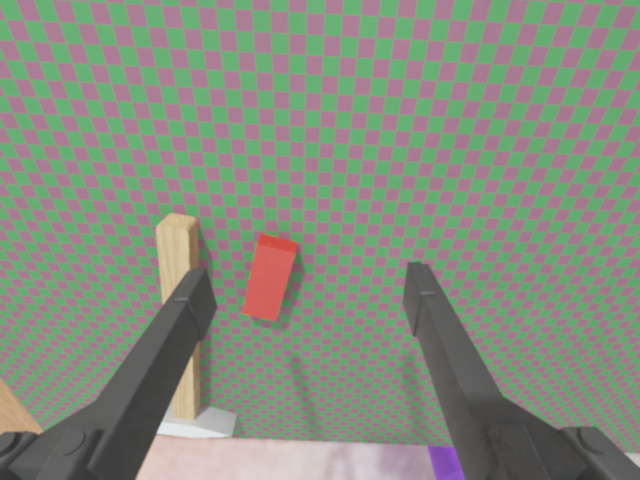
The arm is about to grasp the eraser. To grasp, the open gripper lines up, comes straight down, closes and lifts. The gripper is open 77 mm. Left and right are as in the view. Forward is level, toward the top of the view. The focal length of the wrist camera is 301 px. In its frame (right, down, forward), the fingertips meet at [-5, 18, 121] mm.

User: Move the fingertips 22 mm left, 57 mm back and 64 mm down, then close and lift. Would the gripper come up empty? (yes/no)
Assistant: no
